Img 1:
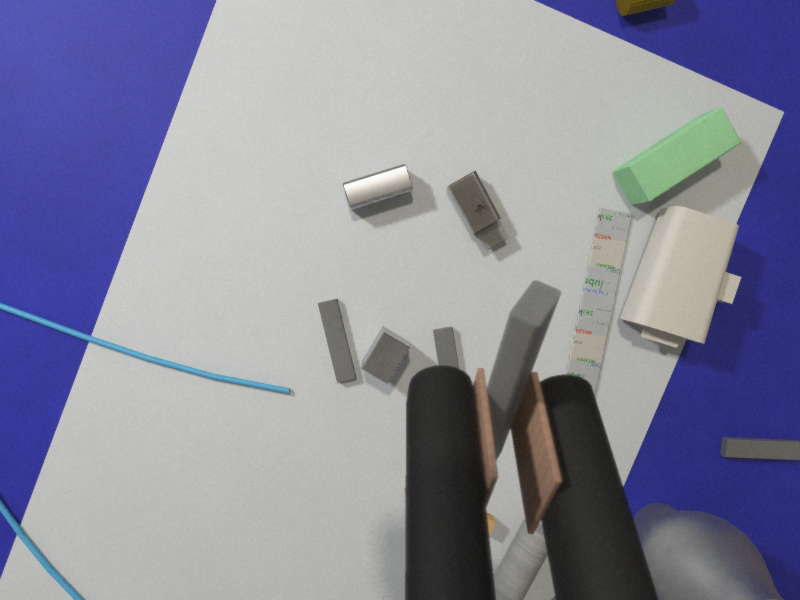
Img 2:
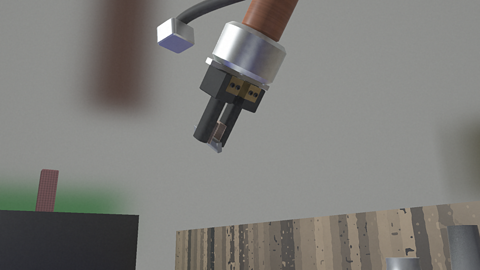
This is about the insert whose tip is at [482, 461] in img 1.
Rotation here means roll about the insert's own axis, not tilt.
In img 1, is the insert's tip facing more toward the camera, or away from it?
away
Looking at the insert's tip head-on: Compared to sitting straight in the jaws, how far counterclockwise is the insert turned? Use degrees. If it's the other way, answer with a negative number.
31.3
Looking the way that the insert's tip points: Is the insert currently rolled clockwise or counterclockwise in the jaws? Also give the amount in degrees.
31.3° clockwise
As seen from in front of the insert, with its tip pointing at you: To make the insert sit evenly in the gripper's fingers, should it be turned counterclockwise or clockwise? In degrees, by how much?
31.3° clockwise
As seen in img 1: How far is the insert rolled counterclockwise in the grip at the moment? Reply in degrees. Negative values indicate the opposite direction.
-31.3
